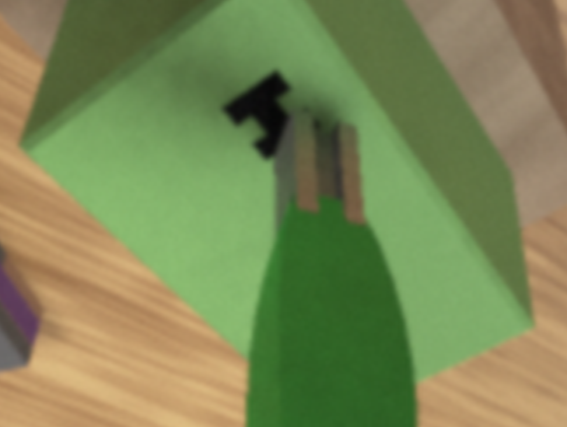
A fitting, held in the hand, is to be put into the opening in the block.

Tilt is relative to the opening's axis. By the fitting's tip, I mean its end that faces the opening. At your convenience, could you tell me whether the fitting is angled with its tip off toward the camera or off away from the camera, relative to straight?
Toward
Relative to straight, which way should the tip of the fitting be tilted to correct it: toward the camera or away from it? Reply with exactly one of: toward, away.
away
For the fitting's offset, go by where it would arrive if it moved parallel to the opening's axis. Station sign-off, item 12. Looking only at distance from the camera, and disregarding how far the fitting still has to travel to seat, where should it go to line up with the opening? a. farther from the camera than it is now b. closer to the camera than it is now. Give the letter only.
b
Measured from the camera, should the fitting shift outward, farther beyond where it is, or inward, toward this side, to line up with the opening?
Inward
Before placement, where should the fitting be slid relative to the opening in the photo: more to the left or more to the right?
It should be slid more to the left.
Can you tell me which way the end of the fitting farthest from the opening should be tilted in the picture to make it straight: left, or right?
Left
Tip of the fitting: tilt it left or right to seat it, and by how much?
Right by 4°
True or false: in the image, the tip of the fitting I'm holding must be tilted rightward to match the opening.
True
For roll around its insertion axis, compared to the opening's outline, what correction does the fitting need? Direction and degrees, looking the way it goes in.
Clockwise 34°
